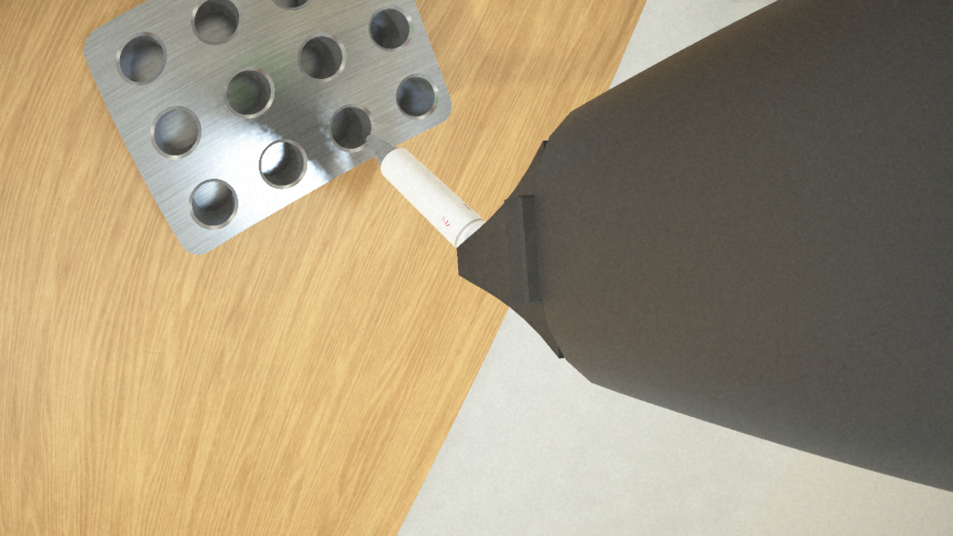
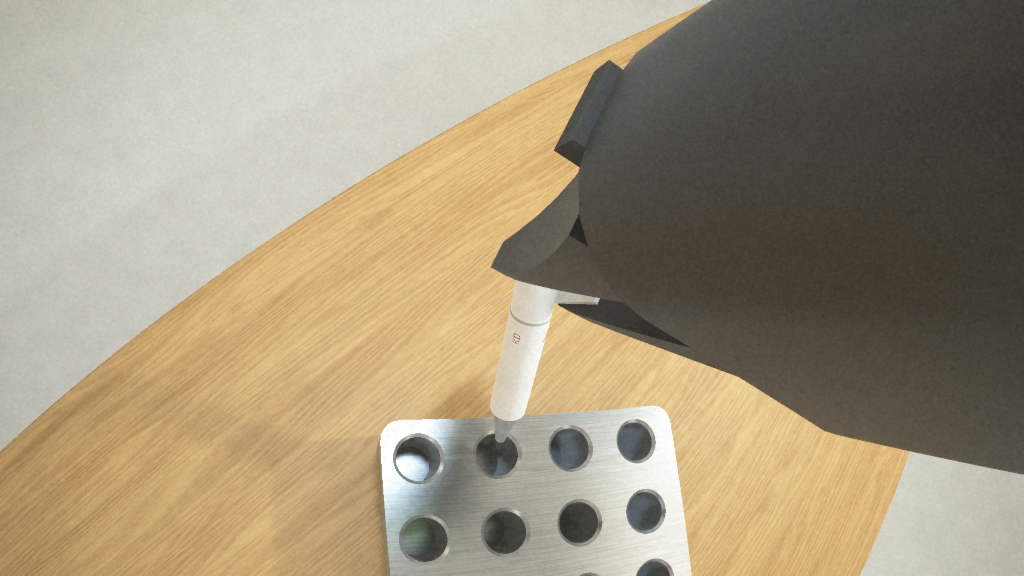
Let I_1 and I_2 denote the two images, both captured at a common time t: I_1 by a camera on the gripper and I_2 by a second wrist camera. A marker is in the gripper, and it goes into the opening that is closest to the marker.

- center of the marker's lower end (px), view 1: (362, 131)
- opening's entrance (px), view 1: (352, 128)
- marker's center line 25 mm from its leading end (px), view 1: (386, 154)
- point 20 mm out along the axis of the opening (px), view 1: (363, 129)
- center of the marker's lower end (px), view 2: (497, 448)
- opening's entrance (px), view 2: (497, 454)
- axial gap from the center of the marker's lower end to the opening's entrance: 8 mm
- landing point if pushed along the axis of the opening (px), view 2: (493, 449)
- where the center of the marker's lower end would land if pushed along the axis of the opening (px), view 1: (357, 130)
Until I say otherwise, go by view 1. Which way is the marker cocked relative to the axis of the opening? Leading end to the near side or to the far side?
near side
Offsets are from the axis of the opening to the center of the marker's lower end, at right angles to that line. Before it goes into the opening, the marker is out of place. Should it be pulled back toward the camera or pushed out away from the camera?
Pulled back
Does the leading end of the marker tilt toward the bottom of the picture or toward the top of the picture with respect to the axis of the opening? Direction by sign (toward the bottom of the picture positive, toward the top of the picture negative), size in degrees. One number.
-22
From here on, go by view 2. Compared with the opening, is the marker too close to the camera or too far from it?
Too close
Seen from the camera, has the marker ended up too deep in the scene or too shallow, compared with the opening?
Too shallow
